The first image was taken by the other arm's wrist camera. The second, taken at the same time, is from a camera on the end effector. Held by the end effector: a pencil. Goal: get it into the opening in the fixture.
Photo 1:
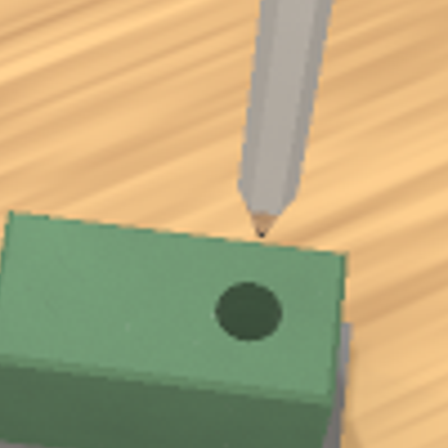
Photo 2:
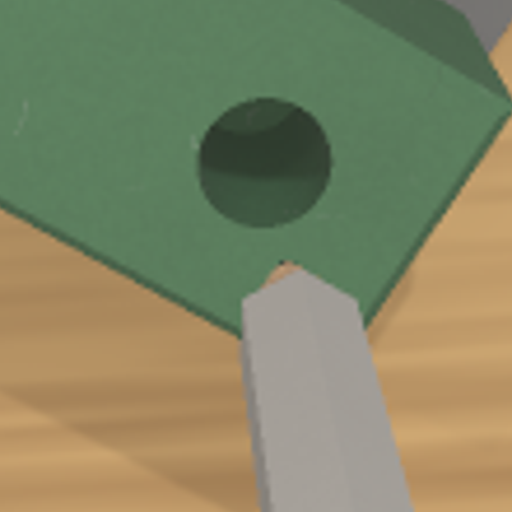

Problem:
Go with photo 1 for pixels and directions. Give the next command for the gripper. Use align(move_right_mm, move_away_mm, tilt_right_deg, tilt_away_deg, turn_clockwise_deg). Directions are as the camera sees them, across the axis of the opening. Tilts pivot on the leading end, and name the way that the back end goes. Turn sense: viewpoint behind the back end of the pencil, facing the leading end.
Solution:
align(0.0, 0.0, 0, 0, 0)
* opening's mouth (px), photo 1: [248, 311]
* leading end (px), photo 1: [260, 235]
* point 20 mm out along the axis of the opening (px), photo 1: [257, 253]
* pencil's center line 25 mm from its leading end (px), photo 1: [274, 147]
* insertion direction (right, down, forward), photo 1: [-0.04, 0.36, 0.93]
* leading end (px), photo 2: [285, 265]
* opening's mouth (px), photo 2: [264, 164]
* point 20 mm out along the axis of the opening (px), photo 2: [279, 242]
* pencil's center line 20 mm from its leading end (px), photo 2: [305, 367]
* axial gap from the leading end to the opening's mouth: 25 mm
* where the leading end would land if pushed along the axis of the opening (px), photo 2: [265, 163]
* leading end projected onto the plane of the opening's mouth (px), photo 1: [249, 311]
